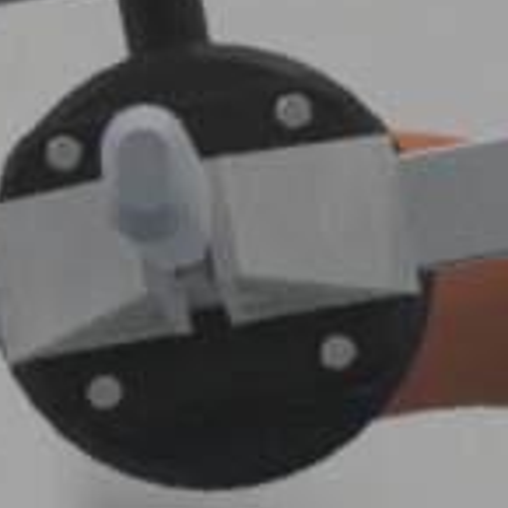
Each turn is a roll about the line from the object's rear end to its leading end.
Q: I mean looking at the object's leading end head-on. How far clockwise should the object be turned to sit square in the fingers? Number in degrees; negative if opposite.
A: -7
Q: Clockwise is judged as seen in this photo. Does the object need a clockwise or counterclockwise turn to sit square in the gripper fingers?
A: Counterclockwise
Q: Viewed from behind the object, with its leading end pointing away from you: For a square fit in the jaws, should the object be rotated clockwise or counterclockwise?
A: Clockwise
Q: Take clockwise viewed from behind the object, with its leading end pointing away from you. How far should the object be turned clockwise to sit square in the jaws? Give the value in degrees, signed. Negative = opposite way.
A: 7
